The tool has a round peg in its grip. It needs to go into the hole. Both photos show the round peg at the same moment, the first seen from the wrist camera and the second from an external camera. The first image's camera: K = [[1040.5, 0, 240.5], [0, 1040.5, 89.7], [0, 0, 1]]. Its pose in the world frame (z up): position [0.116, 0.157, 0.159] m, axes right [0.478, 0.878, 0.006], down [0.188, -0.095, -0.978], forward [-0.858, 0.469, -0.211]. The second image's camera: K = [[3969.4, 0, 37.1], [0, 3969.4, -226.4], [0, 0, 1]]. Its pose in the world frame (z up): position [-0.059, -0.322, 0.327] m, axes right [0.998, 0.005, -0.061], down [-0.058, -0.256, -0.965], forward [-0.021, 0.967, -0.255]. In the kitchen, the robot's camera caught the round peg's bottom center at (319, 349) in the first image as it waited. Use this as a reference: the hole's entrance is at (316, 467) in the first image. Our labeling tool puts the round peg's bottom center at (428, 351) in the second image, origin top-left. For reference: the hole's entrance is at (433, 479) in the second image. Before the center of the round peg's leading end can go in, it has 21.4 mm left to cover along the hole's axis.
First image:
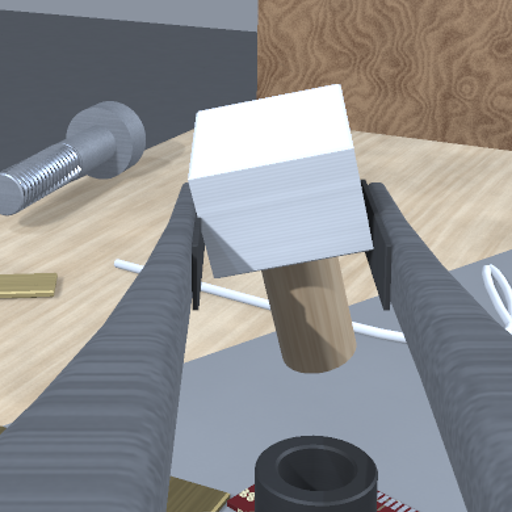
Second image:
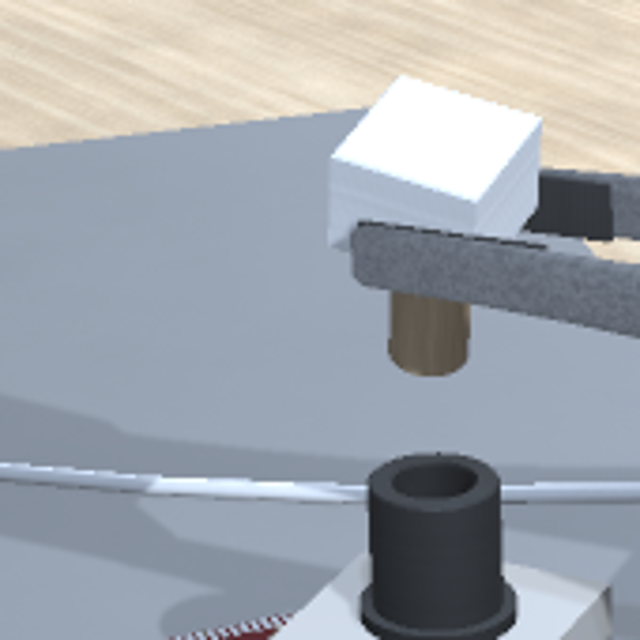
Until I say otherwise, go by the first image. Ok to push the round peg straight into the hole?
No. Tilt the round peg's back end 12° right and 11° farther from the camera, pivoting on its bottom. Then slide it straight in.
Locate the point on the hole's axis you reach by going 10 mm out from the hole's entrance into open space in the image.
(317, 412)
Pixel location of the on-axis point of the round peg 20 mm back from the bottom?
(295, 245)
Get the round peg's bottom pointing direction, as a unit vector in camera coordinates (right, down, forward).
[0.21, 0.91, 0.36]
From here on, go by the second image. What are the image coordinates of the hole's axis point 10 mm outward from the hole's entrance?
(431, 420)
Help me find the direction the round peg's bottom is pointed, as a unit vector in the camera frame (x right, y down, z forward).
[0.02, 0.86, 0.51]
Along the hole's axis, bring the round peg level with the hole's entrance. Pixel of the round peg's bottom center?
(433, 479)
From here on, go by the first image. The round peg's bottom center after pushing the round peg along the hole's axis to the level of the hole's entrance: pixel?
(316, 467)
